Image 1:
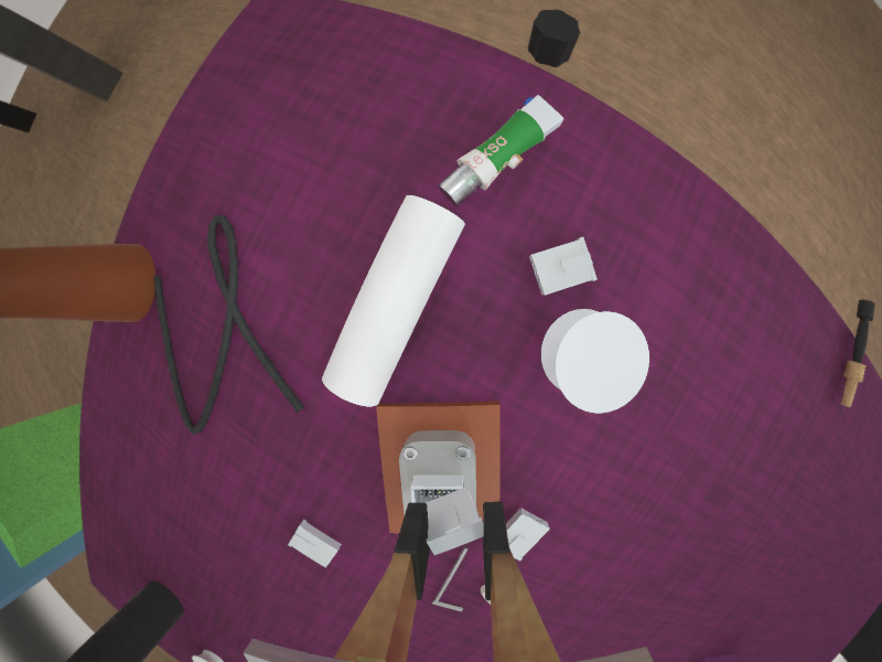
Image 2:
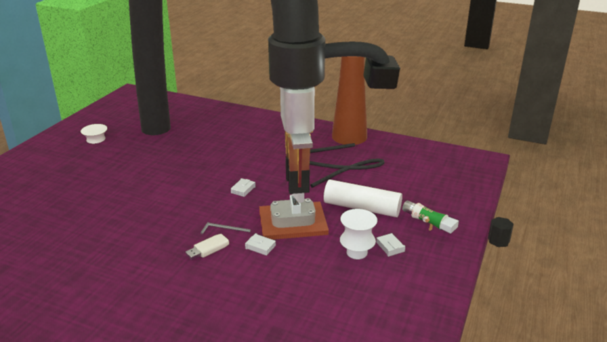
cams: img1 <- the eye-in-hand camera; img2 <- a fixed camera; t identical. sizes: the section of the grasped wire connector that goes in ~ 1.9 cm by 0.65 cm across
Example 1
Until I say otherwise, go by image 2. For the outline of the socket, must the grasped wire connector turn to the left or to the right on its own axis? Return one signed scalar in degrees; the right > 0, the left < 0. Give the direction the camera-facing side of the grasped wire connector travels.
-20
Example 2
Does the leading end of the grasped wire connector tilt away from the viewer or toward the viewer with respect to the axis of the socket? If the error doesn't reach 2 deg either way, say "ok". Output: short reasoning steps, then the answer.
Leading end at [297, 197]
10 mm back along its center line: [297, 190]
If it were straight, that would be at [297, 189]
The difference has a component of 0.9 px toward the viewer
At about 0.49 px/mm, that's 0.9 / 0.49 = 1.8 mm
Its back end leans asin(1.8 / 10) = 10° that way, so its leading end points away from the viewer
Answer: Away
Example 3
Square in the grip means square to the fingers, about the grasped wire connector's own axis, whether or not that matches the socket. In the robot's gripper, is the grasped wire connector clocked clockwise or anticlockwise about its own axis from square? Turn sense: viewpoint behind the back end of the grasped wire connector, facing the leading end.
Anticlockwise
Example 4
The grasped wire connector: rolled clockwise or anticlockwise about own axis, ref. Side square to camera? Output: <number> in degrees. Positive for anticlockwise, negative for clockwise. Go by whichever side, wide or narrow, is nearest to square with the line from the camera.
28
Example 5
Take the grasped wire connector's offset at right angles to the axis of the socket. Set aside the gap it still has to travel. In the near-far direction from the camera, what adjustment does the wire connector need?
Move it farther from the camera.
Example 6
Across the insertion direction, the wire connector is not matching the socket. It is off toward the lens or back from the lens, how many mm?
Toward the lens, 4.8 mm.
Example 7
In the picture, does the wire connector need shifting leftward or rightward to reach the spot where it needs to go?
It needs shifting leftward.
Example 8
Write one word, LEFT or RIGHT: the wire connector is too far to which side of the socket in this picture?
RIGHT
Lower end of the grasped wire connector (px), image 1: [447, 500]
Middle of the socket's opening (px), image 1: [437, 496]
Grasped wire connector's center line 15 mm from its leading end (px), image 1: [453, 521]
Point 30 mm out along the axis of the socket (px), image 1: [430, 537]
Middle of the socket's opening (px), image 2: [295, 200]
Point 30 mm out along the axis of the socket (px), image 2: [295, 177]
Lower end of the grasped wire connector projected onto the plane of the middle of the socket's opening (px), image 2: [297, 202]
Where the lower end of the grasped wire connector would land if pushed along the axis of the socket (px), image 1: [448, 492]
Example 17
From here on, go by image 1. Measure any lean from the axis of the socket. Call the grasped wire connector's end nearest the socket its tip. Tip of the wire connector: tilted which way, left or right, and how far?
10° to the left
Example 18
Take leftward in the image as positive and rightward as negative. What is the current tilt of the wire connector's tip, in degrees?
10°
